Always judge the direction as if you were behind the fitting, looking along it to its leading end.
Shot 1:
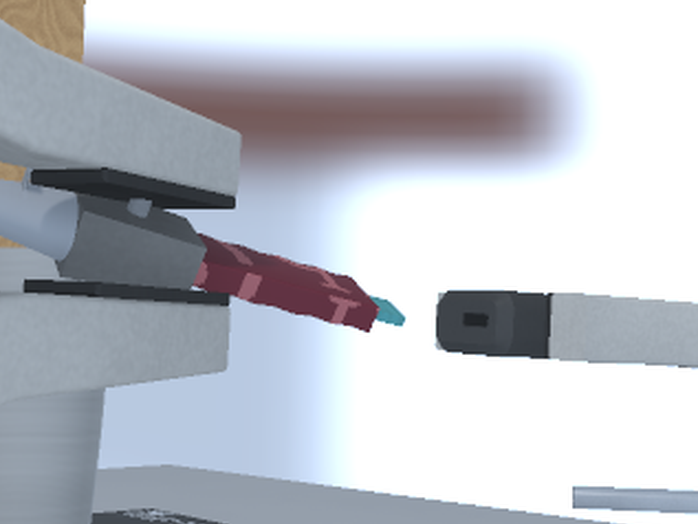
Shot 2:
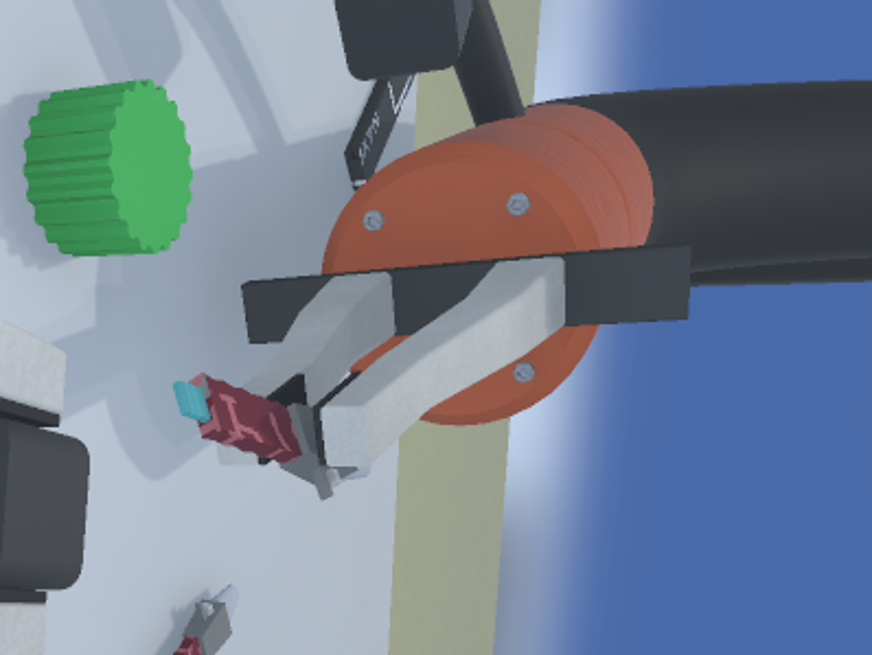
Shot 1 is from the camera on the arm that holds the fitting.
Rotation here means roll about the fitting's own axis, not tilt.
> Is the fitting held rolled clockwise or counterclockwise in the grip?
Clockwise
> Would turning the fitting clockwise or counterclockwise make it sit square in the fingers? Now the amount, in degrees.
Counterclockwise, 25 deg
